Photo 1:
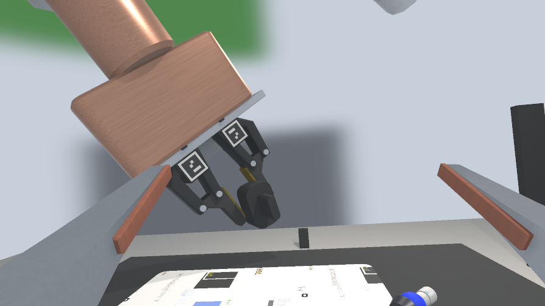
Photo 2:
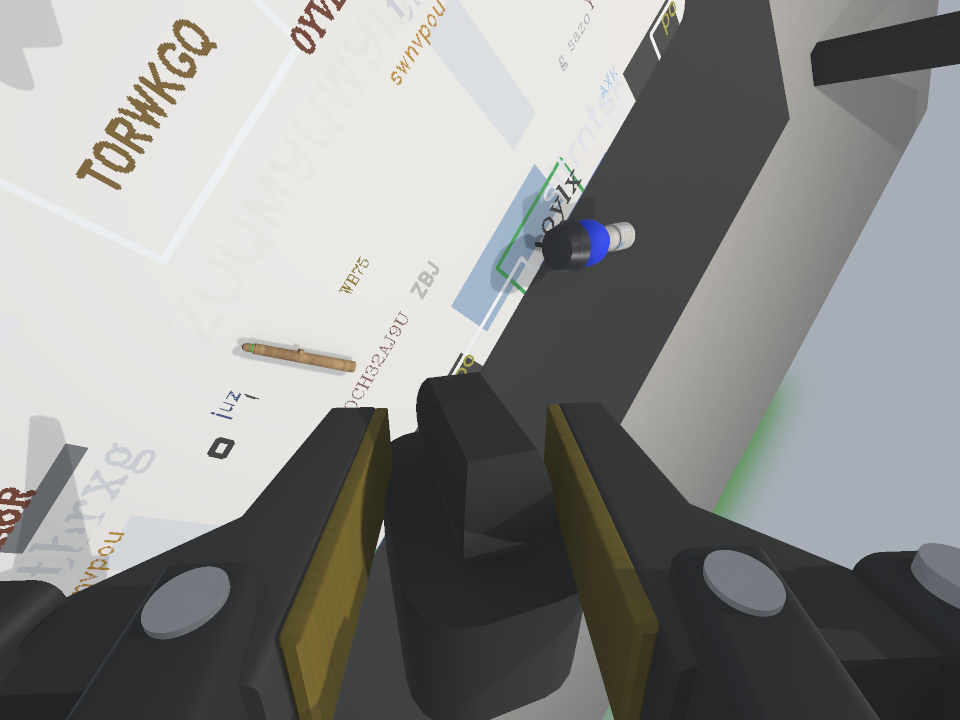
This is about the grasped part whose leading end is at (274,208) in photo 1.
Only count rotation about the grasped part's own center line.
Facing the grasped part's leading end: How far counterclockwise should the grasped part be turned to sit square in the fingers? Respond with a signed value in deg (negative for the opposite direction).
17
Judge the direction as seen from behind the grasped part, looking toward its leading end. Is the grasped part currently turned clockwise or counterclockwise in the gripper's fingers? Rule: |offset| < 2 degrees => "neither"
Counterclockwise
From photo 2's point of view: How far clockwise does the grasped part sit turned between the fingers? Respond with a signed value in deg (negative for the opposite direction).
-17
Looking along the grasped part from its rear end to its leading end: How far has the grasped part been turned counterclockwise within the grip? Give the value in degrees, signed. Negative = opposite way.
17
